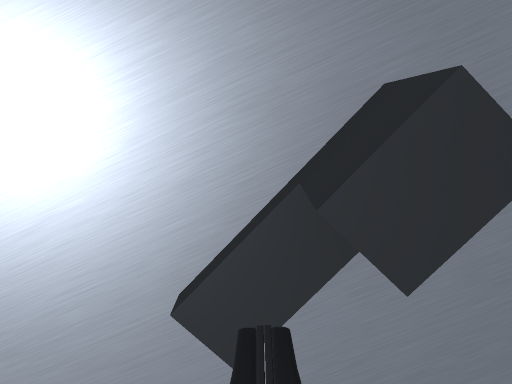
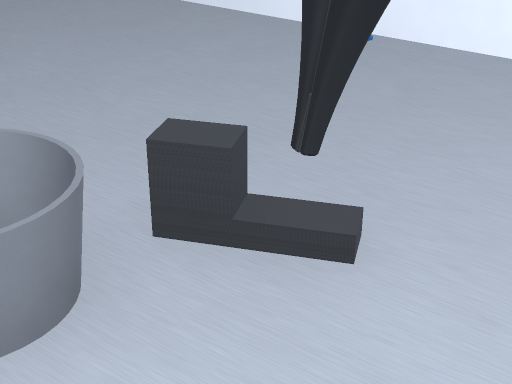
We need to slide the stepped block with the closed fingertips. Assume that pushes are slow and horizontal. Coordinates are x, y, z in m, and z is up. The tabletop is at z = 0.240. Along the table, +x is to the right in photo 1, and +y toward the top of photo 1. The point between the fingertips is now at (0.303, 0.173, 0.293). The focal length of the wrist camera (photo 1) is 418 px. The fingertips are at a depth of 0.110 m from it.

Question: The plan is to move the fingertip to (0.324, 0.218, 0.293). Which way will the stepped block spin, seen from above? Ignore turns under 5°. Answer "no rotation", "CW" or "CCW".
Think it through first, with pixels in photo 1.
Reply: The push goes from (264, 338) to (351, 168).
In photo 1, it goes mostly up.
The center of mass is at (349, 205). Projected to the push's height, it's at (376, 231).
The push's line passes left of the center of mass.
Pushing up, left of the center of mass, turns it clockwise.
Answer: CW

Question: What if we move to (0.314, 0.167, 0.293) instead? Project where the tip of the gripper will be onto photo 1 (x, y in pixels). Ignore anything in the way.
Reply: (306, 360)

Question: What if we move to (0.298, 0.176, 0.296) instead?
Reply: (244, 332)

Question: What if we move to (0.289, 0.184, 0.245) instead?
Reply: (226, 242)

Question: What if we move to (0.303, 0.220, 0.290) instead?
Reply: (264, 160)

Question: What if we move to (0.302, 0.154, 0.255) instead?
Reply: (260, 332)

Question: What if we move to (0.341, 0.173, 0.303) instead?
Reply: (421, 359)
